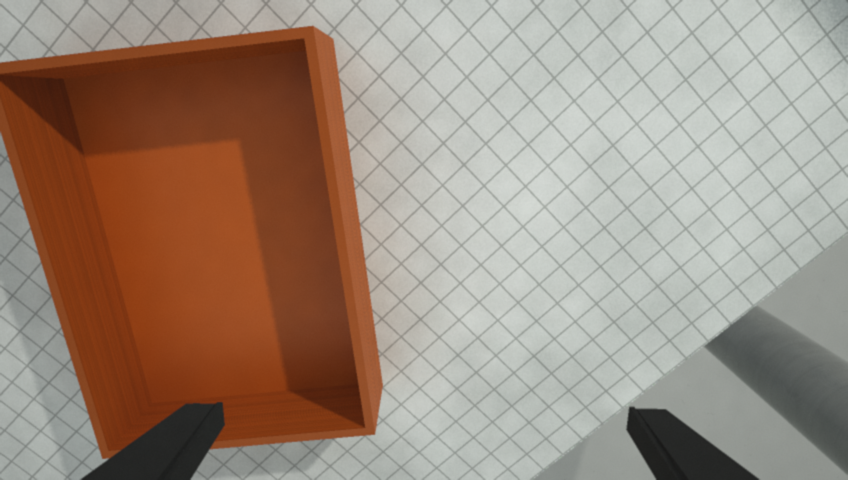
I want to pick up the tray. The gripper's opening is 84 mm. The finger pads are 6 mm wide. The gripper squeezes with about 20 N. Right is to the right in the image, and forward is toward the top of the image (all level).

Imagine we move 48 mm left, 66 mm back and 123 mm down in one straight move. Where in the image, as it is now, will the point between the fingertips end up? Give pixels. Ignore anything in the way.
[324, 385]

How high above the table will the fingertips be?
31 mm

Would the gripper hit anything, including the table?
No

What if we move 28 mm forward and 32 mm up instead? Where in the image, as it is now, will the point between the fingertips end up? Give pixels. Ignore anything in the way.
[424, 369]

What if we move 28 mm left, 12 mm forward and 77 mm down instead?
[345, 254]
